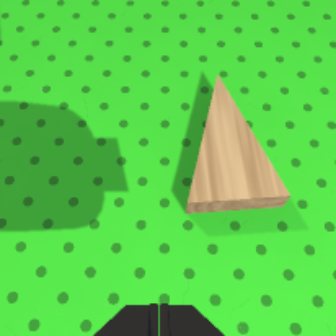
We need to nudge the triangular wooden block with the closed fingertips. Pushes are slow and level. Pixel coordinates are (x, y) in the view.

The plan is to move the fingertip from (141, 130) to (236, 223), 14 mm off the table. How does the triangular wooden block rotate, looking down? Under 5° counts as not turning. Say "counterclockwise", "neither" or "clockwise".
counterclockwise
